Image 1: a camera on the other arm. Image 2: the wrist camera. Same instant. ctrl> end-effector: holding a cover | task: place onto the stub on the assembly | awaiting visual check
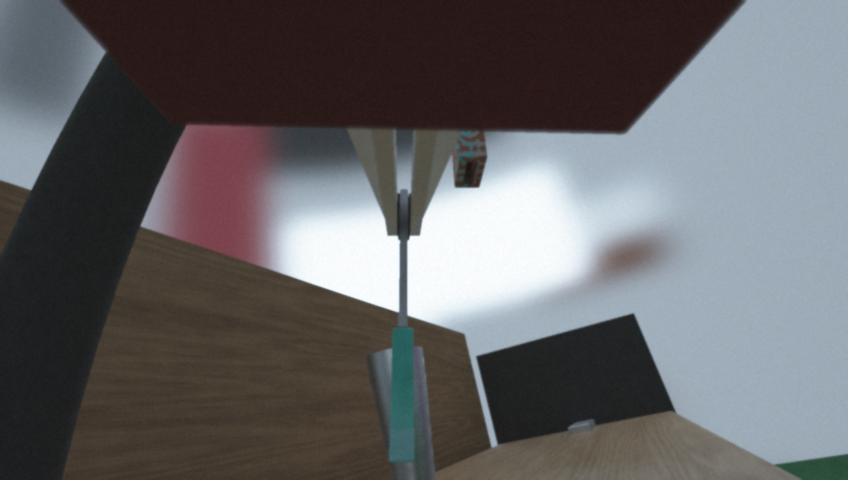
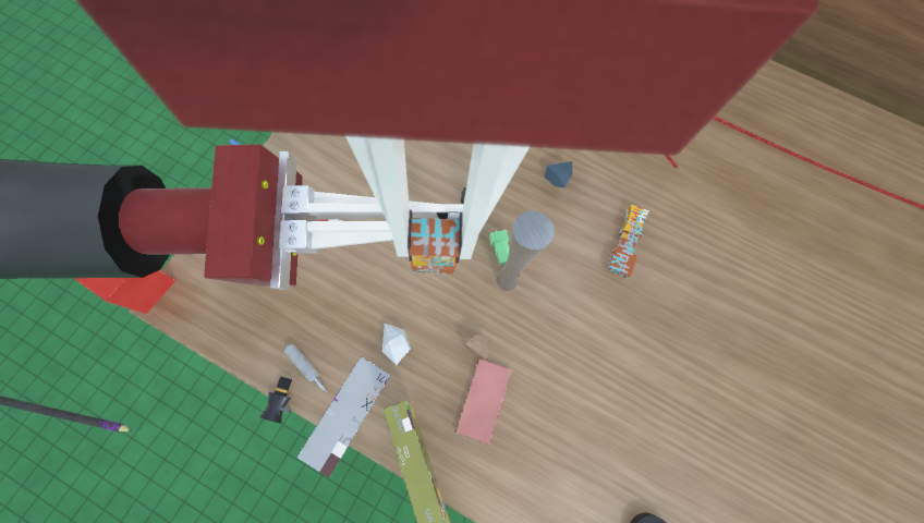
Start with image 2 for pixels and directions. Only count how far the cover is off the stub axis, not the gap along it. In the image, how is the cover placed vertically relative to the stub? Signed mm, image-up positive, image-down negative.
-29.4 mm

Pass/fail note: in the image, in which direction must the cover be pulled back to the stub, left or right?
Right
